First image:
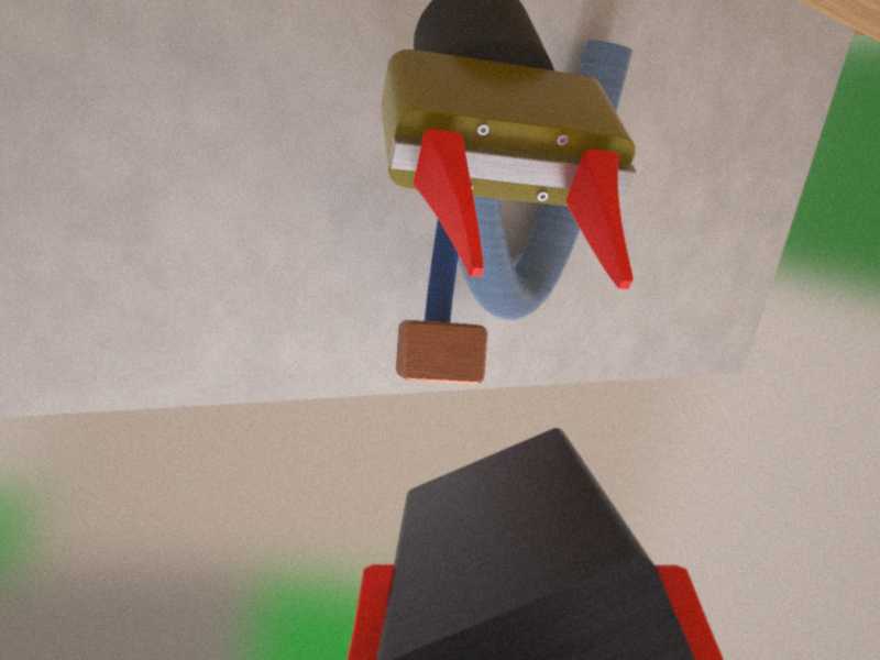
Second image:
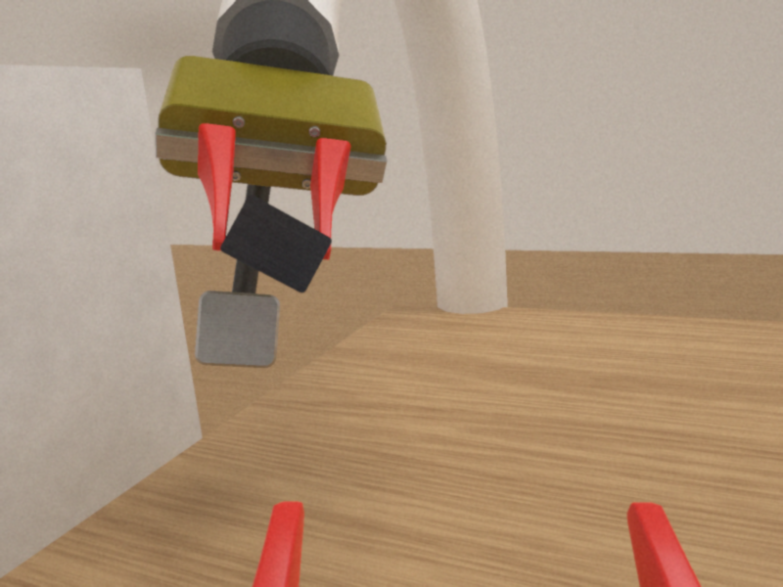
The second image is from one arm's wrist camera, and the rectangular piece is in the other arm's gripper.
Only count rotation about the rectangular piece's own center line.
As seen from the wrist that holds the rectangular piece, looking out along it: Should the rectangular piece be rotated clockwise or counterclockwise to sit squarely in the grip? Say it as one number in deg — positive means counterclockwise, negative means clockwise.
-23

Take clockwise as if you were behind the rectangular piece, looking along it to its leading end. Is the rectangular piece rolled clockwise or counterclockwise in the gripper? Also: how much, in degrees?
counterclockwise, 23 degrees

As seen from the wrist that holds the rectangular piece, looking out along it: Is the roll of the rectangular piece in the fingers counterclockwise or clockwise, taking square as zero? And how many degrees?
counterclockwise, 23 degrees
